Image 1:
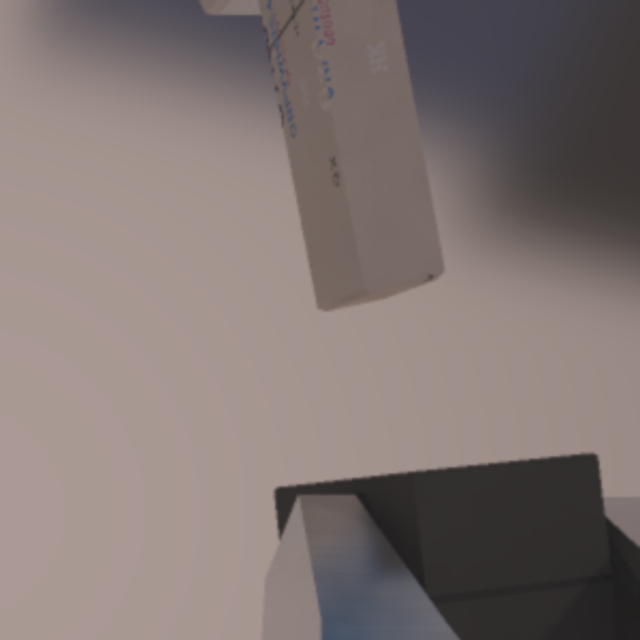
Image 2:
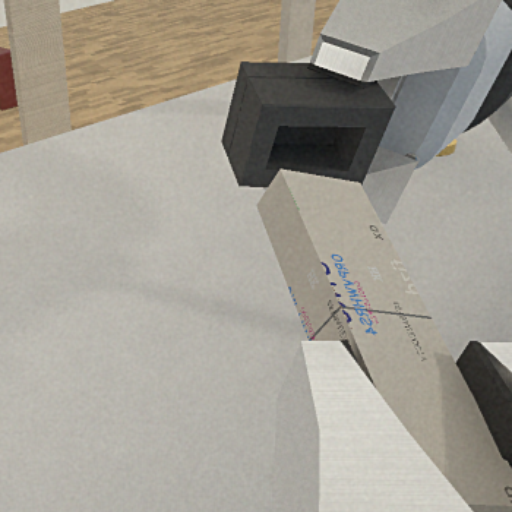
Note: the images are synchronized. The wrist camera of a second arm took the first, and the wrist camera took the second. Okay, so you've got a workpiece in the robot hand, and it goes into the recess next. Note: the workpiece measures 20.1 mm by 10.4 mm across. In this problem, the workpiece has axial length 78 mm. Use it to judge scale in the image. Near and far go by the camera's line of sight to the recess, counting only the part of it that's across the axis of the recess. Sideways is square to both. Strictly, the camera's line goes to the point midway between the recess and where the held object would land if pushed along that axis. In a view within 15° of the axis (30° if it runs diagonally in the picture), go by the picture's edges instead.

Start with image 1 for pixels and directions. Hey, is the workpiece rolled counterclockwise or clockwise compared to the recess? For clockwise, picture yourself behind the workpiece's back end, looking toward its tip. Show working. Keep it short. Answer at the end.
Across its tip, its midline runs from (346, 303) to (409, 289)
Matched to the recess, that would run from (349, 302) to (405, 291)
So it's rolled about 13° clockwise
Answer: Clockwise
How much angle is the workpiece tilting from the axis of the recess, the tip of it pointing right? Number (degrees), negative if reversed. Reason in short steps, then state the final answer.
Tip at (377, 296)
30 mm back along its center line: (337, 81)
If it were straight, that would be at (354, 84)
The difference has a component of 16.1 px left
At about 7.9 px/mm, that's 16.1 / 7.9 = 2.0 mm
Its back end leans asin(2.0 / 30) = 4° that way, so its tip points right
Answer: 4
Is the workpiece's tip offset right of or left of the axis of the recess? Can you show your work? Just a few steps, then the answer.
Tip at (377, 296), recess at (417, 471)
Gap along the axis ≈ 25.0 mm
Pushed straight in, it lands at (397, 474)
Its miss has a component of 20.2 px left
Scale that way ≈ 8.19 px/mm
Offset = 20.2 / 8.19 = 2.5 mm
Answer: Left
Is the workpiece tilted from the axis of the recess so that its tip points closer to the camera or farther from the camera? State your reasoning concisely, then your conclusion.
Tip at (377, 296)
30 mm back along its center line: (337, 81)
If it were straight, that would be at (354, 84)
The difference has a component of 8.6 px closer to the camera
At about 2.6 px/mm, that's 8.6 / 2.6 = 3.3 mm
Its back end leans asin(3.3 / 30) = 6° that way, so its tip points farther from the camera
Answer: Farther
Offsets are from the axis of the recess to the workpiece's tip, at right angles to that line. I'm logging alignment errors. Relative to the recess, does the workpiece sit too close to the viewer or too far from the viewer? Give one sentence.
It sits too far from the viewer.
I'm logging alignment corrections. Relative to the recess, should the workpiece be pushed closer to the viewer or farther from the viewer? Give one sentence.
It should be pushed closer to the viewer.
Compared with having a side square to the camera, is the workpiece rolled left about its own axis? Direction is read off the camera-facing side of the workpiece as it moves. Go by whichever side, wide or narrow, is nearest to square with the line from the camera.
No
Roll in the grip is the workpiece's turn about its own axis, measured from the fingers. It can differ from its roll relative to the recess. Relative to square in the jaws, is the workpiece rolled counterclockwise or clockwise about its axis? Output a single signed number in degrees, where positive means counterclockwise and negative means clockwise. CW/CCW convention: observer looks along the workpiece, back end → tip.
-13
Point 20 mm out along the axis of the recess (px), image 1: (400, 316)
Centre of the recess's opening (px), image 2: (314, 149)
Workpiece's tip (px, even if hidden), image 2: (306, 191)
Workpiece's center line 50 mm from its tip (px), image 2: (391, 377)
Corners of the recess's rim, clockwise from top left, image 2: (278, 126), (366, 127), (348, 170), (265, 169)
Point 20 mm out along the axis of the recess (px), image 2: (340, 194)
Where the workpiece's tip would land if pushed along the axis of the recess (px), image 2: (277, 133)
